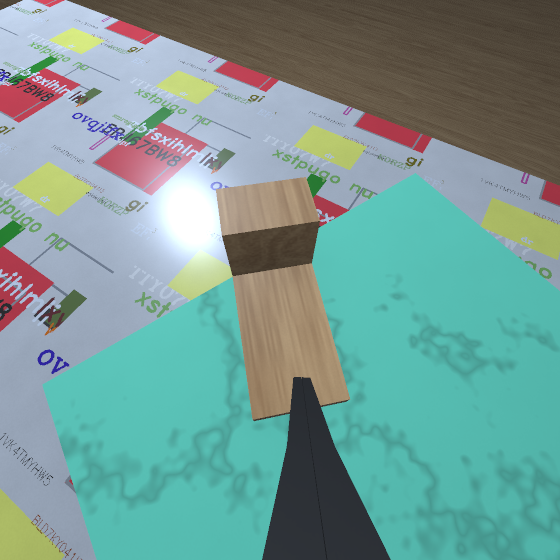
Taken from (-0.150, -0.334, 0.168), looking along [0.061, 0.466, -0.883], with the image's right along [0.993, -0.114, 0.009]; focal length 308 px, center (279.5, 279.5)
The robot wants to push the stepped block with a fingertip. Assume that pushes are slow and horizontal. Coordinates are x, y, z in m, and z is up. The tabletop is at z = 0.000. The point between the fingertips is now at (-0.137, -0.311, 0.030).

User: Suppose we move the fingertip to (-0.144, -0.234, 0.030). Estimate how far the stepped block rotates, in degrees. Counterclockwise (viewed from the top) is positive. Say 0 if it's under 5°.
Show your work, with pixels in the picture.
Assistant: The push goes from (301, 381) to (268, 238).
In the picture, it goes mostly up.
The center of mass is at (273, 269). Projected to the push's height, it's at (273, 258).
The push's line passes through the center of mass.
Pushing up, through the center of mass, slides it with almost no turn.
Answer: 0

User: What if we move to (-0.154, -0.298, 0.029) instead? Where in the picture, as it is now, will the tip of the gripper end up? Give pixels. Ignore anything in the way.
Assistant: (259, 356)
